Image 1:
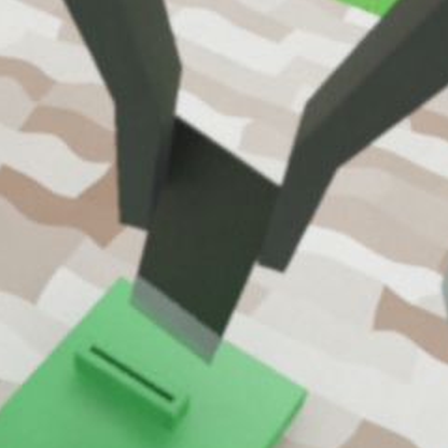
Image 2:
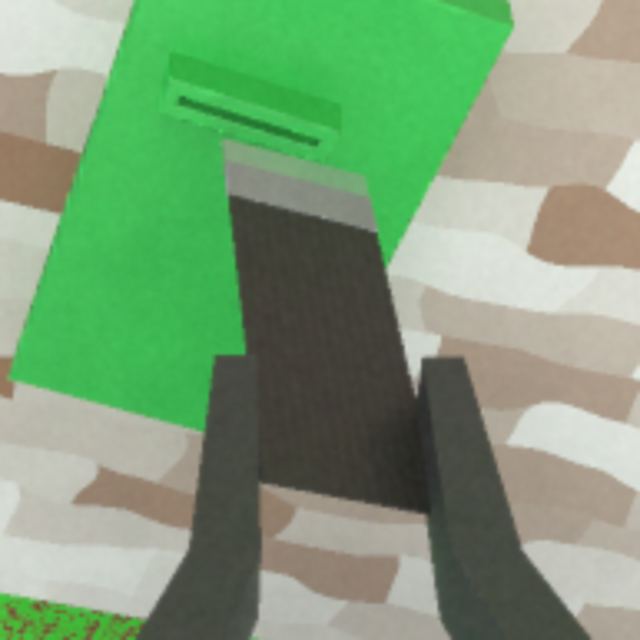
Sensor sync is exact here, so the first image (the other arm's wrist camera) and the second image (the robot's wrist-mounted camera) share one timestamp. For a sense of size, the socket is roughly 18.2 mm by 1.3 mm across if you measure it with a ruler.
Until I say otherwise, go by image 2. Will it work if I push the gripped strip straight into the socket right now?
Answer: No. Tilt the gripped strip's back end 7° left and 2° toward the camera, pivoting on its tip. Turn it 2° counterclockwise, as seen from its back end. Move the gripped strip 5.6 mm left and 3.0 mm away from the camera. Then guide it straight in.
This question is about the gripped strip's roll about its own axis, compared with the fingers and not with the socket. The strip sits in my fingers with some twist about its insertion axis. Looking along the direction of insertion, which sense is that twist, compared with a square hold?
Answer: Clockwise
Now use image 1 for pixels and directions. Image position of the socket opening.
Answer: [131, 372]
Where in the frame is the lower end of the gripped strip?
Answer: [169, 333]
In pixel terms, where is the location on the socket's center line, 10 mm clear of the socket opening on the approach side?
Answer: [132, 343]
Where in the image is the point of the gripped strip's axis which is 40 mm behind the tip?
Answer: [216, 196]
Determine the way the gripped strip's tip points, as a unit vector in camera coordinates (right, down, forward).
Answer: [-0.12, 0.47, 0.87]
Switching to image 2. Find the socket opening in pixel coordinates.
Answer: [248, 123]
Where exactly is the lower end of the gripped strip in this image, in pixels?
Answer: [294, 159]
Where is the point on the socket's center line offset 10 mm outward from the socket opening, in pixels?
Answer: [245, 171]
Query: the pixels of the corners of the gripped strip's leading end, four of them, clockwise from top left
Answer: [223, 138], [364, 175], [362, 180], [221, 143]
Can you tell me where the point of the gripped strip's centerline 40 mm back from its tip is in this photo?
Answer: [339, 417]
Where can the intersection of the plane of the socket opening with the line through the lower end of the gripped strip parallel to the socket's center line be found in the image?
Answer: [295, 104]
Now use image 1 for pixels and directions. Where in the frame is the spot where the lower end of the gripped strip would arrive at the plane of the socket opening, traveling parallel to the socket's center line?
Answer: [166, 368]
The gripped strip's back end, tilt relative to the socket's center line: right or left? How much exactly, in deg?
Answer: Right, 6°
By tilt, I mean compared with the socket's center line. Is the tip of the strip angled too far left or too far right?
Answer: Too far left
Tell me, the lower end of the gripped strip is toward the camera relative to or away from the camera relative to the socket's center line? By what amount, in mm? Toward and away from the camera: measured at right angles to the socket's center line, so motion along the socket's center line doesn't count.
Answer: Away, 1.5 mm
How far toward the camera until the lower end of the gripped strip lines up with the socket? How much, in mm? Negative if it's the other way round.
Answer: 1.5
